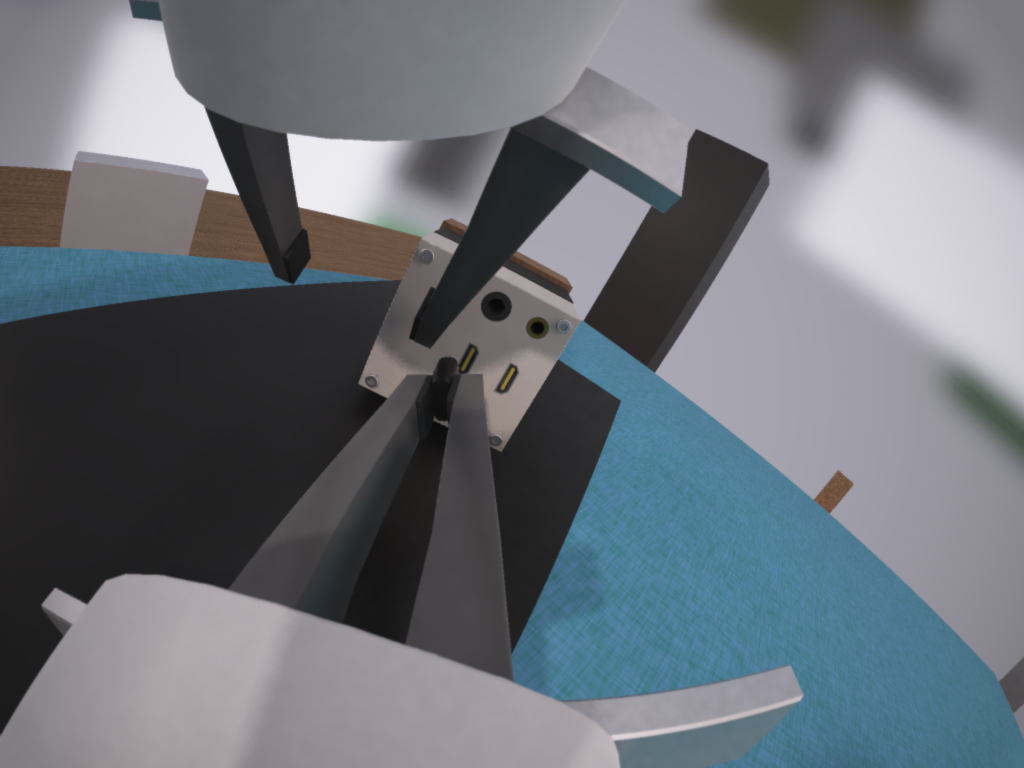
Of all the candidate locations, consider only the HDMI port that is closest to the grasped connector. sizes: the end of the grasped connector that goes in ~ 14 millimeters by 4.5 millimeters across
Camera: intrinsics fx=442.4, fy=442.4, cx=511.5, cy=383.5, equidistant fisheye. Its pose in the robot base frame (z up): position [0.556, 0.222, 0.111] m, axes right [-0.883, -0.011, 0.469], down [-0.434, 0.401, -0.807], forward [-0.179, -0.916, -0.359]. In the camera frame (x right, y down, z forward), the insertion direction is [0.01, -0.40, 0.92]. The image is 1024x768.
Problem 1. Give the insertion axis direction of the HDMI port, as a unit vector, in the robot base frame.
[0.00, -1.00, 0.00]

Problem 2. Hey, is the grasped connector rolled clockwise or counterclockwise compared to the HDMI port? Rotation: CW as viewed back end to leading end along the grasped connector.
Counterclockwise

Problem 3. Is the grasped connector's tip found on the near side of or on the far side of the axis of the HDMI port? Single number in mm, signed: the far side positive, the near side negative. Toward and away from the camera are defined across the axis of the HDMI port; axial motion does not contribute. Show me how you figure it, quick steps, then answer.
Leading end at [452, 371], HDMI port at [467, 360]
Gap along the axis ≈ 22.7 mm
Pushed straight in, it lands at [459, 351]
Its miss has a component of 5.9 px to the near side
Scale that way ≈ 2.19 px/mm
Offset = 5.9 / 2.19 = 2.7 mm
So: -2.7

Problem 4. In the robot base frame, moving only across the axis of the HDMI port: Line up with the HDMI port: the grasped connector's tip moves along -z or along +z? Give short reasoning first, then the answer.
Move right ≈ 4.4 mm, along [-0.99, 0.00, 0.15]
Move to the far side ≈ 2.7 mm, along [-0.15, 0.00, -0.99]
z: 4.4 × 0.15 + 2.7 × -0.99 = -2.0 mm
So: -z

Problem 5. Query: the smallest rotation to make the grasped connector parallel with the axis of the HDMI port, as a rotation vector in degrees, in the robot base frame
[0, 0, 0]
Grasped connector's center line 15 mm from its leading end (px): [447, 387]
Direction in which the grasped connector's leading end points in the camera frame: [0.01, -0.39, 0.92]
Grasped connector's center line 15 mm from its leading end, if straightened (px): [446, 387]
